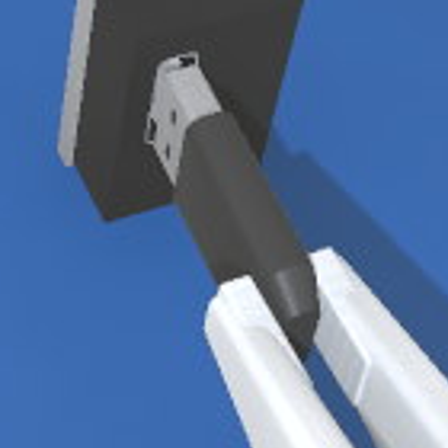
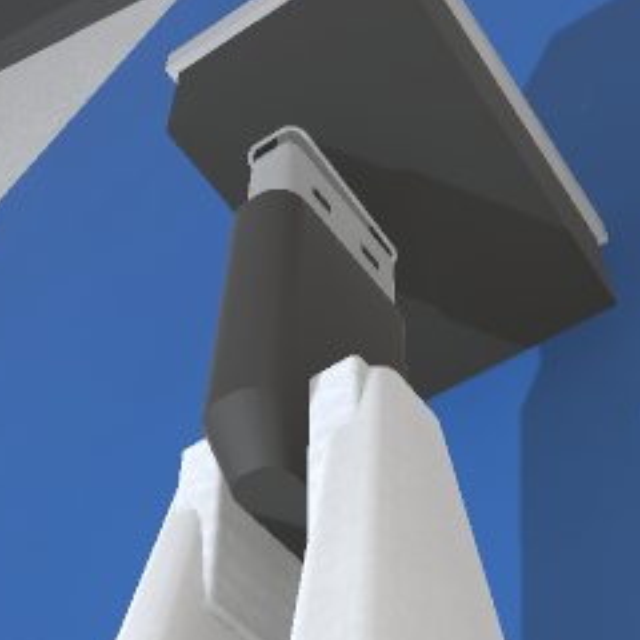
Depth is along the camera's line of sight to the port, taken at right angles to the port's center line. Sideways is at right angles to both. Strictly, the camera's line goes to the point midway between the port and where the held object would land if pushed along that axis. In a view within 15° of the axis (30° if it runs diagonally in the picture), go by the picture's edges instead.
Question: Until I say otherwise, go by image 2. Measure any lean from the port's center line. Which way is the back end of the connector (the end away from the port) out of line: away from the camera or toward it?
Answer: Away from the camera

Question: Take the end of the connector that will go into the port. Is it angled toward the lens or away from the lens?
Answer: Toward the lens

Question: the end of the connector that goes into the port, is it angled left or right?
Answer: right

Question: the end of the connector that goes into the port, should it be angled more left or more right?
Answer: left

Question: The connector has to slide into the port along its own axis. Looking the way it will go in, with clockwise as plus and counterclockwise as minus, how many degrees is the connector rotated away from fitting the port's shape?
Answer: -2°

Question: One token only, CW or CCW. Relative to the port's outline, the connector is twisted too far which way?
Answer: CCW
